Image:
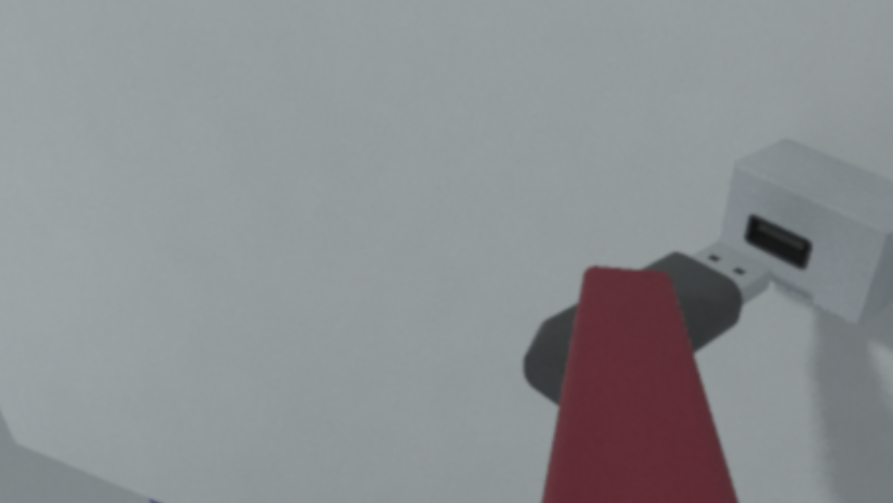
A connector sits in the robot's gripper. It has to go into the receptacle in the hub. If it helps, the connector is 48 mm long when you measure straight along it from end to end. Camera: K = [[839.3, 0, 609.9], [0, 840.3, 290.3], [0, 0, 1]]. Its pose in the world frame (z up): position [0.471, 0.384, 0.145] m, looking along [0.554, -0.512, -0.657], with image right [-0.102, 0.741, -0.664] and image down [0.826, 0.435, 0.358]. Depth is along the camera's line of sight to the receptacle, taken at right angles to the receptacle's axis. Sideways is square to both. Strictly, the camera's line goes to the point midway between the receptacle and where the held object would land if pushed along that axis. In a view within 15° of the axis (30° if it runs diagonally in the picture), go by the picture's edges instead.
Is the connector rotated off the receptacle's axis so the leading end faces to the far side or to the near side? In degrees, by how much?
0.0°
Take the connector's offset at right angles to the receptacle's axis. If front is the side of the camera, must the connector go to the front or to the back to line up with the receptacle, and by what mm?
To the front, 0.9 mm.
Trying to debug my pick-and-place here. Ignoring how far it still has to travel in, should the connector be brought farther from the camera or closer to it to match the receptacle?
Closer
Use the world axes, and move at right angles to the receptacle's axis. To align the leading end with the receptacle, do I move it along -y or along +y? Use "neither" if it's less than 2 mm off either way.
neither
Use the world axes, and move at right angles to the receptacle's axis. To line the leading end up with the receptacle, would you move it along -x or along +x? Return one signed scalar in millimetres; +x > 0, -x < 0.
-0.9
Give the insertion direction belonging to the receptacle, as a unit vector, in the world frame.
[0.00, 0.00, -1.00]
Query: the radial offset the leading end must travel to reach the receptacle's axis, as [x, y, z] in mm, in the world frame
[-0.9, 0.3, 0.0]
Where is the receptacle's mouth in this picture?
[777, 241]
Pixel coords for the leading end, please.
[742, 264]
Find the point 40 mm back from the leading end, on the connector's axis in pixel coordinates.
[589, 357]
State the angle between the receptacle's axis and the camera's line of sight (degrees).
37.6°
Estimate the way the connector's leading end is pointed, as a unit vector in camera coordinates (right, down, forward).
[0.66, -0.36, 0.66]
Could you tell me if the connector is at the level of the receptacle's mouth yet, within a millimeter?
no
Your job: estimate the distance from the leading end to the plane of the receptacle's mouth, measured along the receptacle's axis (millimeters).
10.7 mm
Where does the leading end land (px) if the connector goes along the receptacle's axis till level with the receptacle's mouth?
[774, 245]
